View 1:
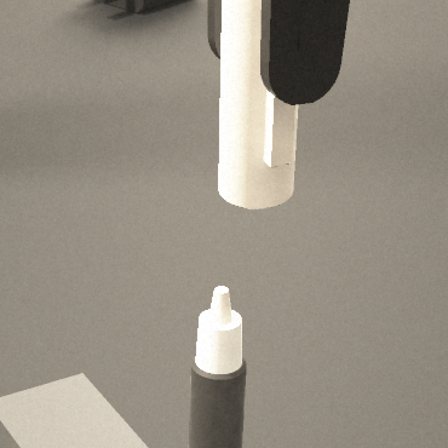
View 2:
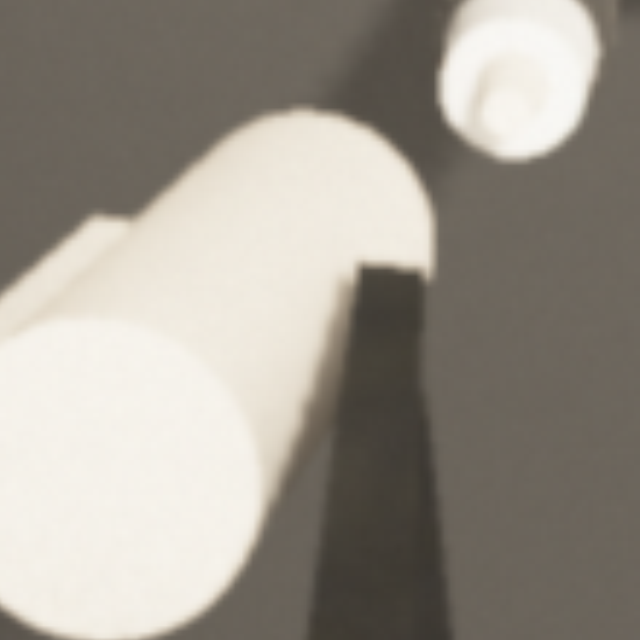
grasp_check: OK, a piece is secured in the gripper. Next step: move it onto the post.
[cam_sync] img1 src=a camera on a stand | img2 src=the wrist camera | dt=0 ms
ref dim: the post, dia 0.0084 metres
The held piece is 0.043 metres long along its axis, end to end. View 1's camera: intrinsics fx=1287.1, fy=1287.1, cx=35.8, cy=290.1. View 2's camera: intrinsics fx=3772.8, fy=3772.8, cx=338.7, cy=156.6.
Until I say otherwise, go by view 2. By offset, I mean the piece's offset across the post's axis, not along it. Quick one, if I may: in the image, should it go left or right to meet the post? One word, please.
right
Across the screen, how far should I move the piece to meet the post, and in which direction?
8.2 mm to the right
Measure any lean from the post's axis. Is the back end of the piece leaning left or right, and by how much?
Left, 4°
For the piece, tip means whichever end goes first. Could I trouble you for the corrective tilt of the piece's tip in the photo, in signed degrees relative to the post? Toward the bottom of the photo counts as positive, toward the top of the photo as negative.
-3°
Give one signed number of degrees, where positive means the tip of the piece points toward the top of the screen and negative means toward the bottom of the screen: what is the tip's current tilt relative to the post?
-3
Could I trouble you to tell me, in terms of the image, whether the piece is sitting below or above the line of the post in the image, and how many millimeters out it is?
Below, 0.8 mm
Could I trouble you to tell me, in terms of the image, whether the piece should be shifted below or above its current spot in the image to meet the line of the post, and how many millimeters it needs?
Above, 0.8 mm
